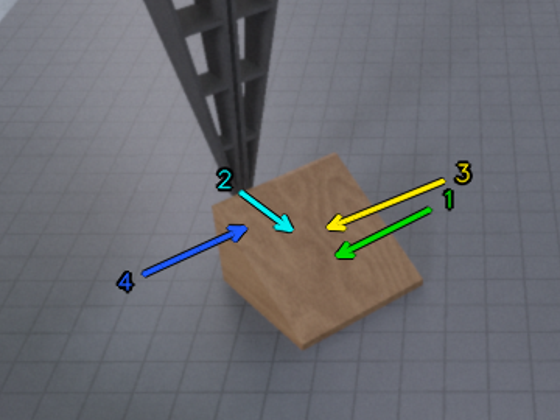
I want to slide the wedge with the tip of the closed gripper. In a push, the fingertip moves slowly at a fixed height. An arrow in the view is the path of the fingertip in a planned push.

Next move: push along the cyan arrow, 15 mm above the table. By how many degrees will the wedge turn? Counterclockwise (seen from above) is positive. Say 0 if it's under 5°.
0
